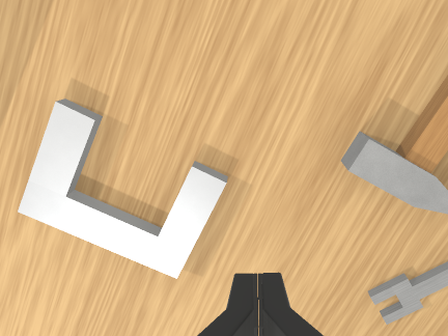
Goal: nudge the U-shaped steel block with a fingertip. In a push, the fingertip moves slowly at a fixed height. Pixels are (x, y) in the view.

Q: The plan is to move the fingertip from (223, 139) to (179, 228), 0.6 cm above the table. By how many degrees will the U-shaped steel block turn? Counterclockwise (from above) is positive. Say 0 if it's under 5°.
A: -33
